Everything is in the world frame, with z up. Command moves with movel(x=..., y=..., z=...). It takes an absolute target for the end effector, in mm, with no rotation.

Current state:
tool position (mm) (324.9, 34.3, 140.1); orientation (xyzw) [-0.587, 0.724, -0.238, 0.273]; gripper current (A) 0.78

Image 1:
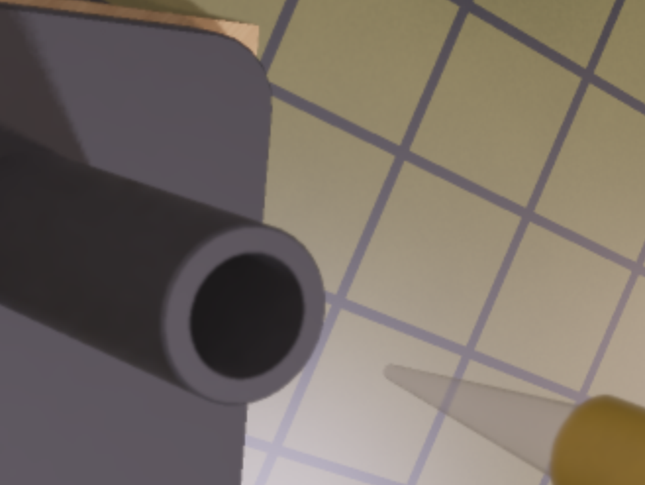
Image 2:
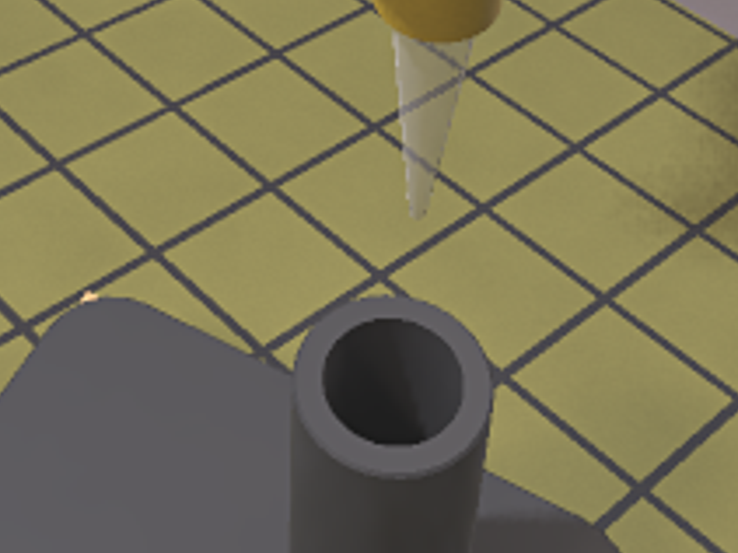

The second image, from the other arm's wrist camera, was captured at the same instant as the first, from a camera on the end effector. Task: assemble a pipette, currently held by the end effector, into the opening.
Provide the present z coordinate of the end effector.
140.1
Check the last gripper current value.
0.78 A
